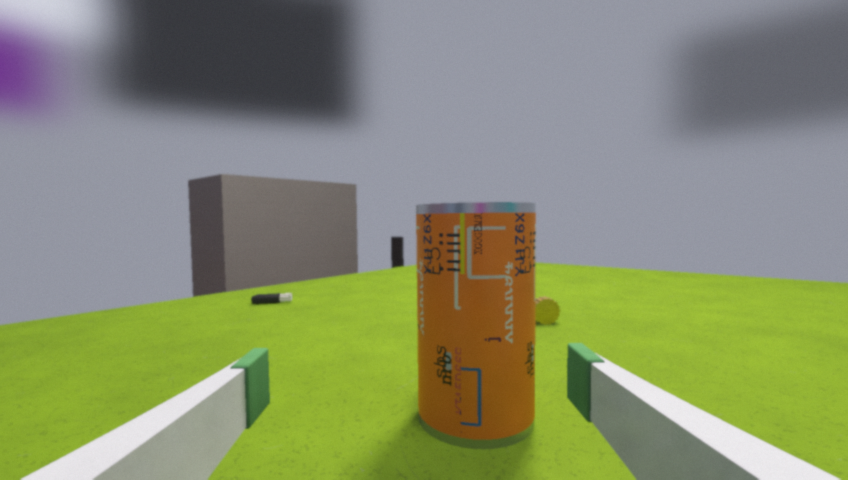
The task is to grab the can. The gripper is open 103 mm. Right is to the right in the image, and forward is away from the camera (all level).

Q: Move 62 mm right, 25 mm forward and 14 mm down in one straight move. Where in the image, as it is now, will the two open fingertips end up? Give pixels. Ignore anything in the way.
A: [445, 381] and [693, 377]

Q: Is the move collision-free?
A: Yes
